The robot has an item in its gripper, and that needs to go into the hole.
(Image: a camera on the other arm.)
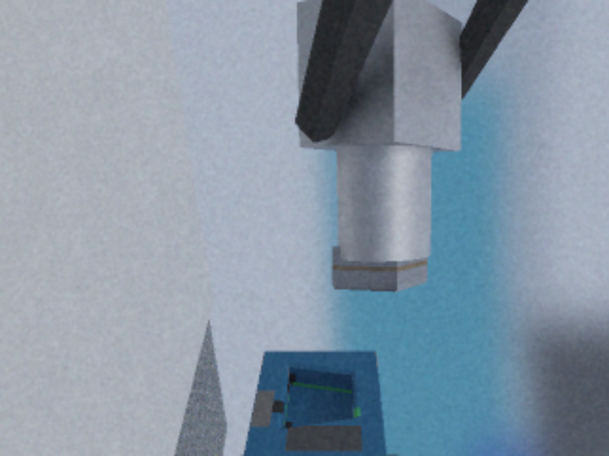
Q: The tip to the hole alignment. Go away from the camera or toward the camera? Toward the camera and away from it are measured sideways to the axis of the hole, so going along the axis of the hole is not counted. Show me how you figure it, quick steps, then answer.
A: Tip at (384, 285), hole at (318, 393)
Gap along the axis ≈ 31.8 mm
Pushed straight in, it lands at (381, 388)
Its miss has a component of 4.9 px away from the camera
Scale that way ≈ 2.21 px/mm
Offset = 4.9 / 2.21 = 2.2 mm
Final answer: toward
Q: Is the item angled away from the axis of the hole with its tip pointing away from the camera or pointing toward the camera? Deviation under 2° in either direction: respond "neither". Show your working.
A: If it were straight, the item would be seen about 64° from end-on
It's seen about 81° from end-on
Its rear end leans 81 - 64 = 17° away from the camera, so its tip points toward the camera
Final answer: toward
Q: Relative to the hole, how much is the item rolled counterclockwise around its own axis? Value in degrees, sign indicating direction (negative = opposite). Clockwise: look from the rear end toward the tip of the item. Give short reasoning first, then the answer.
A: Across its tip, its midline runs from (359, 283) to (411, 287)
Matched to the hole, that would run from (355, 285) to (414, 284)
So it's rolled about 32° clockwise
Final answer: -32
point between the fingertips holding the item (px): (385, 115)
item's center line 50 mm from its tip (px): (384, 77)
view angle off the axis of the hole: 53°
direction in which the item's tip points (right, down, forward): [0.01, 0.99, 0.15]
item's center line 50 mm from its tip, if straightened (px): (391, 75)
